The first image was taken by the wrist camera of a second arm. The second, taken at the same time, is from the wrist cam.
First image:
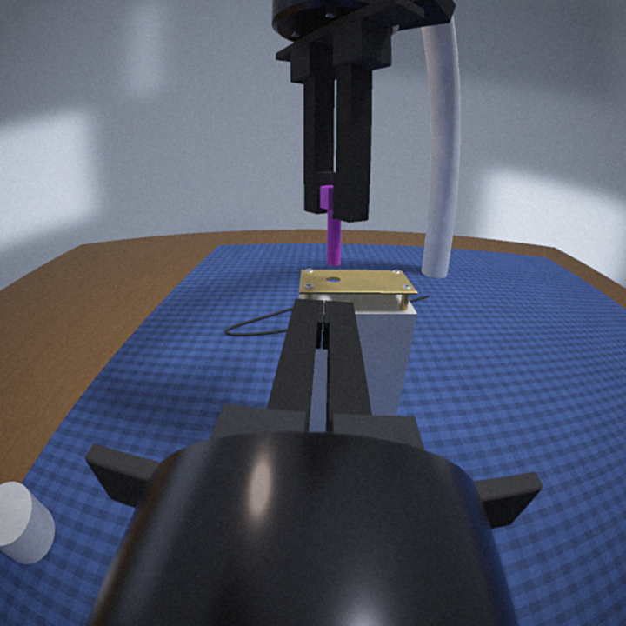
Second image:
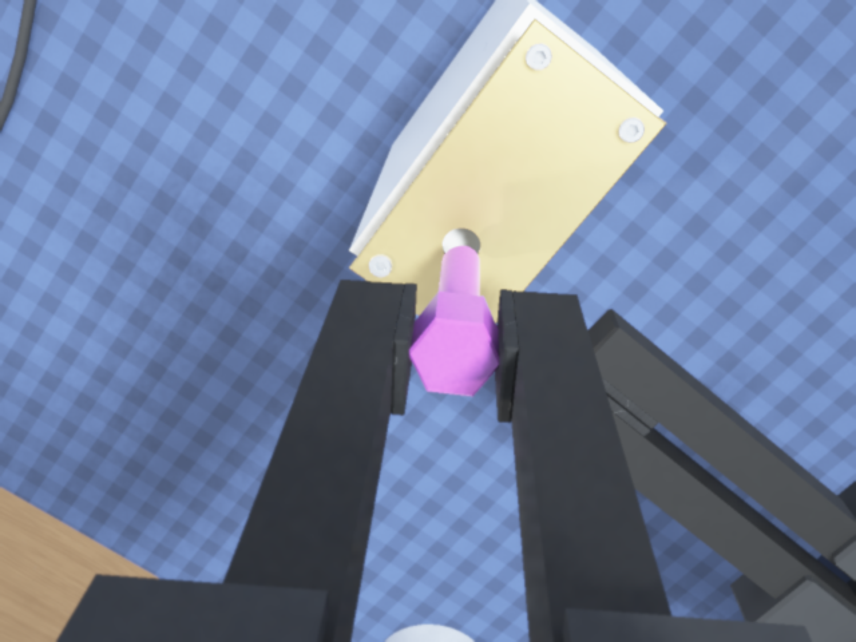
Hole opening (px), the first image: (333, 279)
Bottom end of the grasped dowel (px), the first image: (333, 263)
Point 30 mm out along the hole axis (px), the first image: (334, 232)
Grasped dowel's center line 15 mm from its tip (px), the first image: (334, 239)
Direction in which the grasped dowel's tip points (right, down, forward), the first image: [0.00, 0.89, 0.46]
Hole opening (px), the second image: (461, 246)
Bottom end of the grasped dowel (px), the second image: (460, 263)
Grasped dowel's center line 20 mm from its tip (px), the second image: (458, 298)
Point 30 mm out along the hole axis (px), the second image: (459, 295)
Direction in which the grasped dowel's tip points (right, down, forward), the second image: [0.06, -0.41, 0.91]
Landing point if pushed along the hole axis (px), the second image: (461, 247)
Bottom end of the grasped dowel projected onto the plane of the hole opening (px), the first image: (333, 279)

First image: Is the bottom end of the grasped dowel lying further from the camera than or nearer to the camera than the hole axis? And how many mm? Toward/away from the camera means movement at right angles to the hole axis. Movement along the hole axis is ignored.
0 mm

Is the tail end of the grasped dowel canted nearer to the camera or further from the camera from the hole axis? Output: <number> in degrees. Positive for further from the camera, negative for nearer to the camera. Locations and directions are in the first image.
0
